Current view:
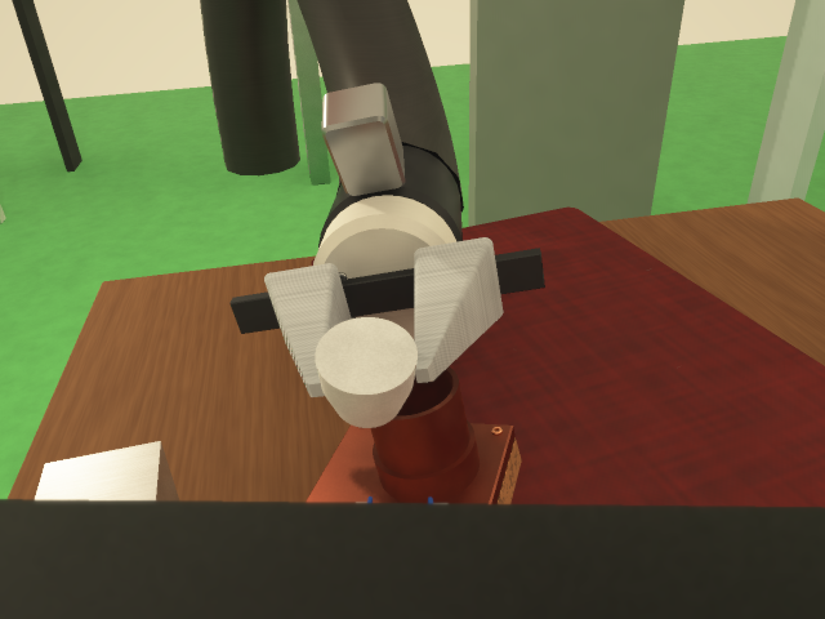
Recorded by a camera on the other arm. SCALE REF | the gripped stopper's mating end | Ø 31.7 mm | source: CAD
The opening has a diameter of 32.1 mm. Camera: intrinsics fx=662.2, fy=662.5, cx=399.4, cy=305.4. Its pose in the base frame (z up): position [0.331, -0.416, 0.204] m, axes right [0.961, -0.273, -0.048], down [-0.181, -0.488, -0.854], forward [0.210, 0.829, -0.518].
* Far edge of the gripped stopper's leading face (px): x=363, y=374
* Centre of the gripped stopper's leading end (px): x=368, y=400
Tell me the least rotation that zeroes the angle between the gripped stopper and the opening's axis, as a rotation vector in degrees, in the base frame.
[-19, -7, -2]
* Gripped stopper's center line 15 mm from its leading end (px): x=367, y=372
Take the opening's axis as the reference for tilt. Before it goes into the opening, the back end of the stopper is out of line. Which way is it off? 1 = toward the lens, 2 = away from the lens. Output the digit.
1
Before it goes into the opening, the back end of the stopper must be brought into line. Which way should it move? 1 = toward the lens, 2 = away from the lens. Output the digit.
2
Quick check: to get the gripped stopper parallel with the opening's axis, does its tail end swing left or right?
Left
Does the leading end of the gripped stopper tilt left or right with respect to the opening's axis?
Left
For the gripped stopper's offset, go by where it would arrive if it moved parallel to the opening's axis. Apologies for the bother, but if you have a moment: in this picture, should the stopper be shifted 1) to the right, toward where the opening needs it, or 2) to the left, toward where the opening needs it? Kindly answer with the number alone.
1
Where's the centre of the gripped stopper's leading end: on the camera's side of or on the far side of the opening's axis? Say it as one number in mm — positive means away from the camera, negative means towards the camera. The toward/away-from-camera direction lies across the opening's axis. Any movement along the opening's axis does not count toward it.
-7
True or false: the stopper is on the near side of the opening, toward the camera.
True
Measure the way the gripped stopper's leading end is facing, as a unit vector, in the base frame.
[0.01, 0.24, -0.97]
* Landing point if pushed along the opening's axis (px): x=370, y=409
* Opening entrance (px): x=410, y=388
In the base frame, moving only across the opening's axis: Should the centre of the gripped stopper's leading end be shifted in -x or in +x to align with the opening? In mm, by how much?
16 mm +x
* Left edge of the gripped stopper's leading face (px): x=334, y=405
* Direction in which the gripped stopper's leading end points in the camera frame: [-0.01, 0.71, 0.70]
